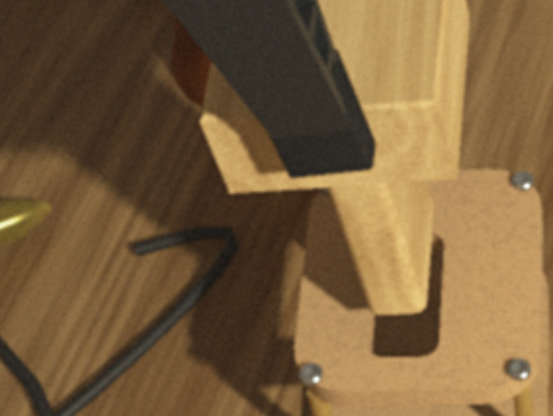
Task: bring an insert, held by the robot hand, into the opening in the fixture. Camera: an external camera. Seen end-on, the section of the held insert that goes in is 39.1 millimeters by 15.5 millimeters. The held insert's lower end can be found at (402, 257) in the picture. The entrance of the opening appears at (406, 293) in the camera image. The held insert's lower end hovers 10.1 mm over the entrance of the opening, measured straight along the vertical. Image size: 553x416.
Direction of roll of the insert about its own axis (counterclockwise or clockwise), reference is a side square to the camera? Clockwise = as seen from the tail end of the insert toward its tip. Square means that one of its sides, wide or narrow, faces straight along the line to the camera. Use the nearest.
clockwise
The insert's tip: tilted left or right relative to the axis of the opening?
right
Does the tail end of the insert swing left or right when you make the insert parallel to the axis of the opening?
right
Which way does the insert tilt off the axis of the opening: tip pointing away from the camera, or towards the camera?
towards
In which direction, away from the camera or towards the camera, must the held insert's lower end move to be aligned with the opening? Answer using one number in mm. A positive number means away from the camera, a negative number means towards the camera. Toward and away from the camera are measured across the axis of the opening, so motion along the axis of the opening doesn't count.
-5.0
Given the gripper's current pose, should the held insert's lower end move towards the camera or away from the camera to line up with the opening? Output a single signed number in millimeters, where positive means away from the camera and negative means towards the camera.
-5.0
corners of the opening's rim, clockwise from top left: (376, 234), (445, 232), (438, 356), (366, 358)
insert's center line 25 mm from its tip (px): (383, 197)
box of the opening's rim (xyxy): [366, 232, 445, 358]
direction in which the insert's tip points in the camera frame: [0.10, 0.58, 0.81]
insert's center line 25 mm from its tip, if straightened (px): (391, 198)
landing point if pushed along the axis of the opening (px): (406, 279)
